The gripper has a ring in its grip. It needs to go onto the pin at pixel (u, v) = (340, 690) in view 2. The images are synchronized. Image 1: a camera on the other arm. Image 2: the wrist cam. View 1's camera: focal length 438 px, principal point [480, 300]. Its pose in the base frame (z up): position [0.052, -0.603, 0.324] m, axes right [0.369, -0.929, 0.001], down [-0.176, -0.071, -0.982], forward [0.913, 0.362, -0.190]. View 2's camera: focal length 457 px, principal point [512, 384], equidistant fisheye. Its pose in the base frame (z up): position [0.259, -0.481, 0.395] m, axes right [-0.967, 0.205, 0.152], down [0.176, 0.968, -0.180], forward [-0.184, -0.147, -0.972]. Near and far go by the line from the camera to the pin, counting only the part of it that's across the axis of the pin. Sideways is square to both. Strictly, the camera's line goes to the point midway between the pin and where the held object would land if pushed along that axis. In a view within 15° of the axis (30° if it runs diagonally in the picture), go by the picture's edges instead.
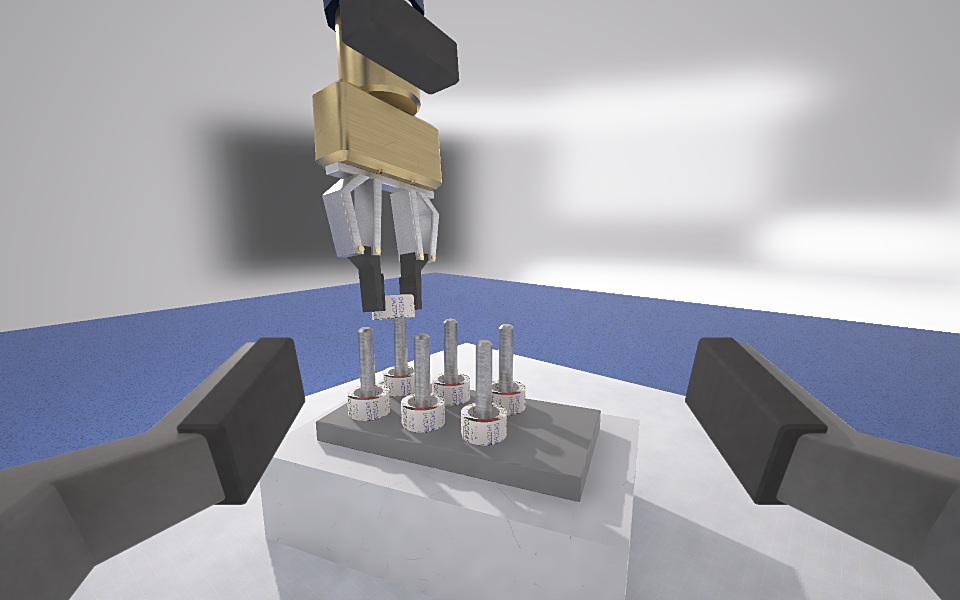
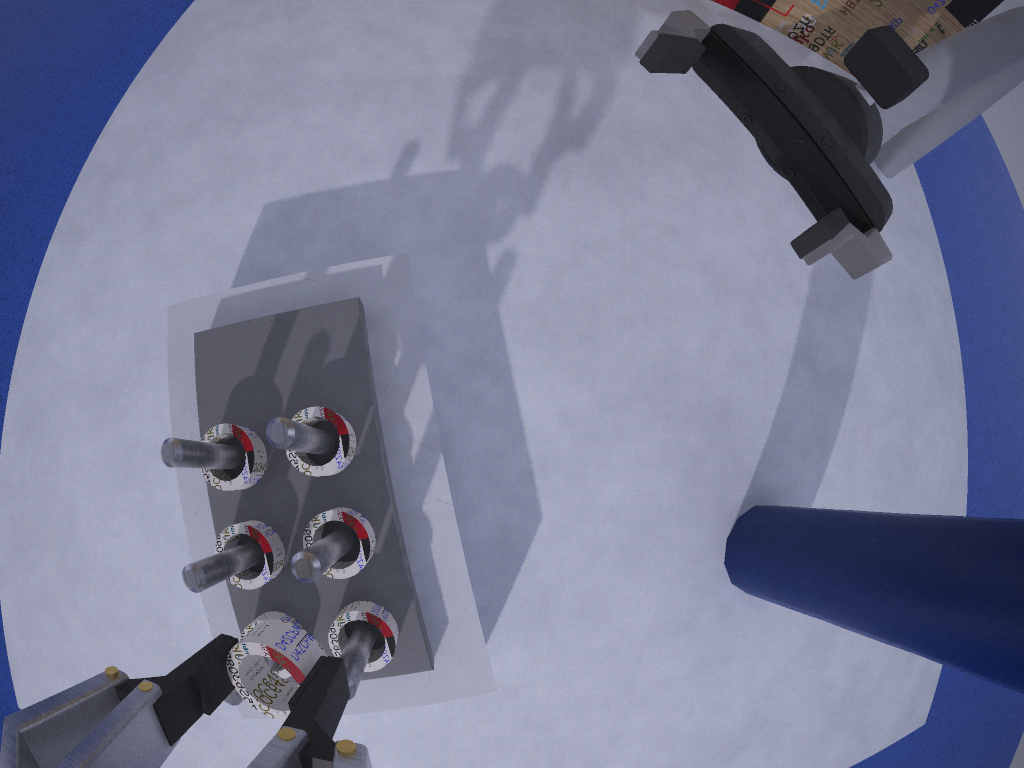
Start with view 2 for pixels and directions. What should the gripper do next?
Tilt the ring's tail end 13 degrees toward the camera, pivoting on its leading end. Shift the ring 20.7 mm right and 4.0 mm away from the camera. Then slide it straight on.
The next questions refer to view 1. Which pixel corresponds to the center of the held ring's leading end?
[393, 318]
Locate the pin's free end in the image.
[365, 328]
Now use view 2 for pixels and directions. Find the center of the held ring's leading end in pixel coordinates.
[289, 658]
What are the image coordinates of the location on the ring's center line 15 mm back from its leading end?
[270, 681]
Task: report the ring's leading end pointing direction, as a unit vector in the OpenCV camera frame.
[0.00, 0.00, 1.00]
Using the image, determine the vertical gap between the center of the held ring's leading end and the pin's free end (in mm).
6.1 mm
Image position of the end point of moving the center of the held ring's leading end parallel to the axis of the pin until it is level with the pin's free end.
[294, 651]
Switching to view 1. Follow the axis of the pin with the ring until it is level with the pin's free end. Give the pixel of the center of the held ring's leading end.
[394, 326]
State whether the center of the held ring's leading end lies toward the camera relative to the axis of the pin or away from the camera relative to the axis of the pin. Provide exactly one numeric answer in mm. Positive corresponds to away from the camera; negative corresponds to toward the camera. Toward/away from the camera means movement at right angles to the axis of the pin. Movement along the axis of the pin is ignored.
0.4
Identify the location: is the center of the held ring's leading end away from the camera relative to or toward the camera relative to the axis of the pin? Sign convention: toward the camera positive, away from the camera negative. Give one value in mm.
-0.4
